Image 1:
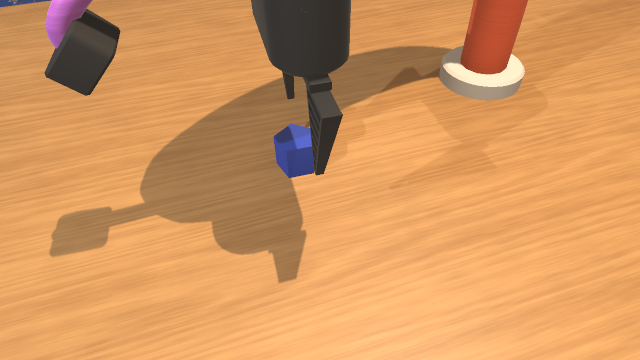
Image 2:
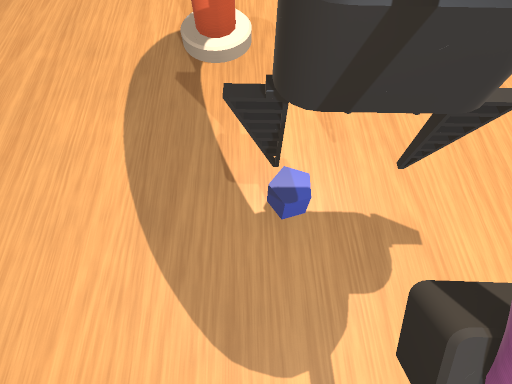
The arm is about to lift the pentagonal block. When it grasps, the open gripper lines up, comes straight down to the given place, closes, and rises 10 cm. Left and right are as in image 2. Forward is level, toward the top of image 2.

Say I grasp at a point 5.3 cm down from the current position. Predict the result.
A finger hits the pentagonal block on the way in.
